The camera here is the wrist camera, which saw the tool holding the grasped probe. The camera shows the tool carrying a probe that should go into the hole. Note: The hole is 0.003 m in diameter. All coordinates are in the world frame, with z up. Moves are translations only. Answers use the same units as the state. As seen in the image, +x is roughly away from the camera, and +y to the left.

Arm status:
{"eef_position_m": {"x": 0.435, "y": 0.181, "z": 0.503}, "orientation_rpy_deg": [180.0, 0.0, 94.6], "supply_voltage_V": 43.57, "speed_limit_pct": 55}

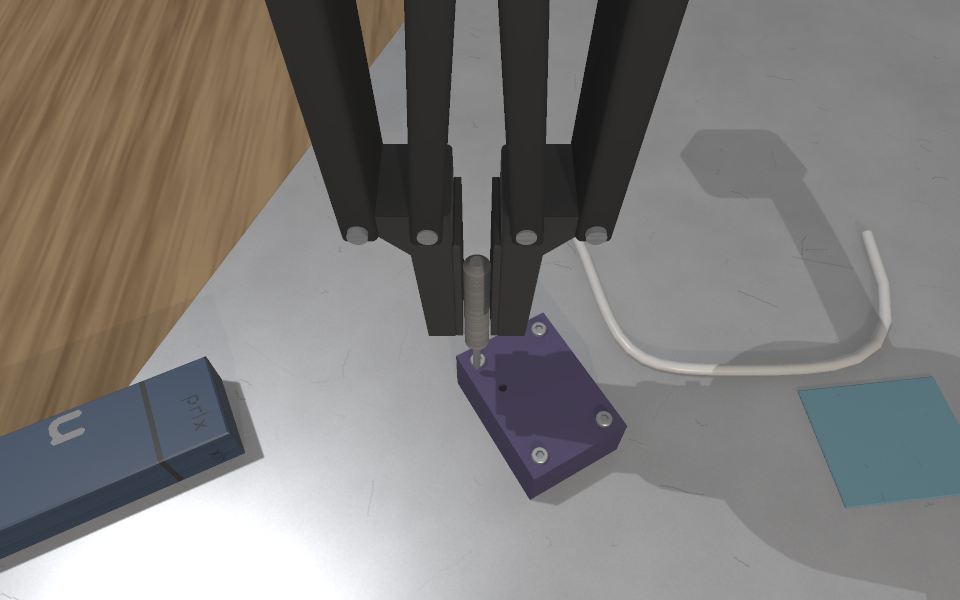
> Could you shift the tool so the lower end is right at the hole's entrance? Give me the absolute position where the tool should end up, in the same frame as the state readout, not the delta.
{"x": 0.430, "y": 0.172, "z": 0.501}
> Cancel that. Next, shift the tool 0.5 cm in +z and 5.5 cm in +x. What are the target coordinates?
{"x": 0.490, "y": 0.181, "z": 0.508}
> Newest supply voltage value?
43.57 V
